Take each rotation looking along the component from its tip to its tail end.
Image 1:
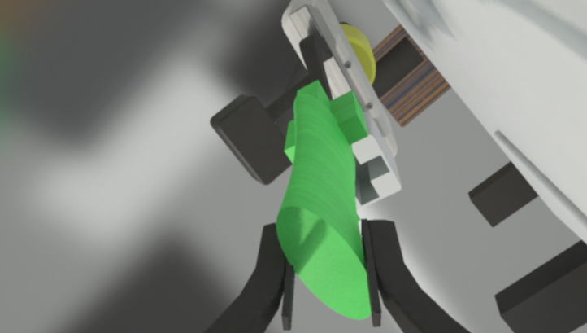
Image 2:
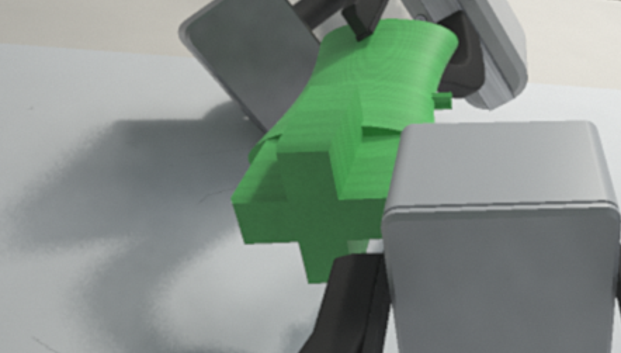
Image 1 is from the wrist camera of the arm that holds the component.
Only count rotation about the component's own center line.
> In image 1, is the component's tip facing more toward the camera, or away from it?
Away
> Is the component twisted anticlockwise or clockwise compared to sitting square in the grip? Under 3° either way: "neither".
Clockwise
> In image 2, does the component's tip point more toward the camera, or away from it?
Toward
